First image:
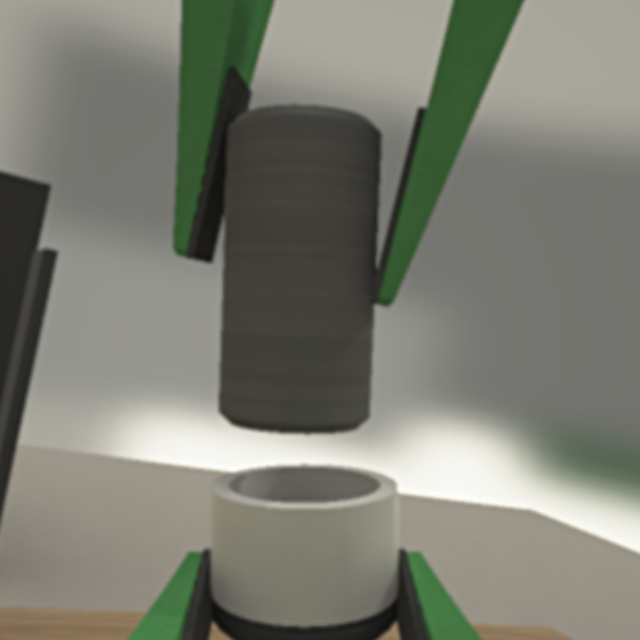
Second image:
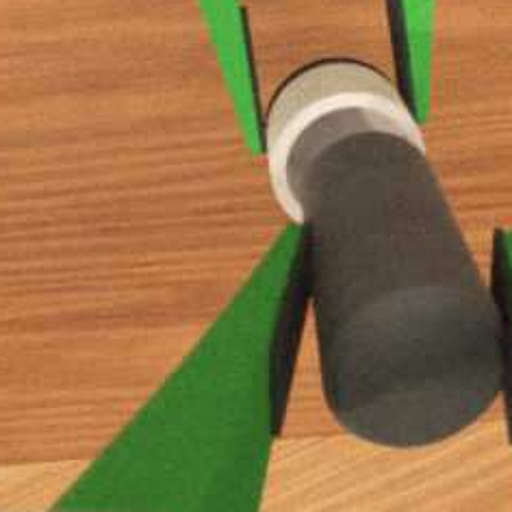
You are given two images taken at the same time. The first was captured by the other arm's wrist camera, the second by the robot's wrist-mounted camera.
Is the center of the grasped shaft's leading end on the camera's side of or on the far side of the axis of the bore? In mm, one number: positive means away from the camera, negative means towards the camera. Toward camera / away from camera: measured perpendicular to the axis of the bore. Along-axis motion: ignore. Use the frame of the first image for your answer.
0.2
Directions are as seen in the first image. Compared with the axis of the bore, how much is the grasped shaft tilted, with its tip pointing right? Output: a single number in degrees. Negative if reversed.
-2
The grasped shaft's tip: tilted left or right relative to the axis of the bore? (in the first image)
left
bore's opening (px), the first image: (304,483)
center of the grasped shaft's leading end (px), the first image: (293,424)
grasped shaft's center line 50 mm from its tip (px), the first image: (304,146)
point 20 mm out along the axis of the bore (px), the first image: (304,374)
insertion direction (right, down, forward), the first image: [0.00, 1.00, 0.06]
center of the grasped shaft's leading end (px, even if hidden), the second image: (367,188)
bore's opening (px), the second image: (349,165)
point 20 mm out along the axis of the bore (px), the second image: (365,212)
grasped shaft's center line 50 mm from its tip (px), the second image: (415,358)
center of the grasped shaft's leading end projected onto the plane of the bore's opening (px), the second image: (358,164)
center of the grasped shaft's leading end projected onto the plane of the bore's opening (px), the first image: (293,483)
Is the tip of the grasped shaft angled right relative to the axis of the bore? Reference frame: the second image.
yes
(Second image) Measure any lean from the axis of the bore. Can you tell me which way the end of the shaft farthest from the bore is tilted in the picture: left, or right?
Left
